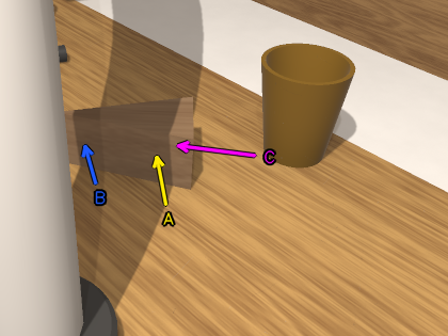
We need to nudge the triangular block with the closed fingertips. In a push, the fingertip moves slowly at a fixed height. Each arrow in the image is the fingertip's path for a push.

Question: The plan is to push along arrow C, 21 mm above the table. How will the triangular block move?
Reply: It slides along with almost no turn.
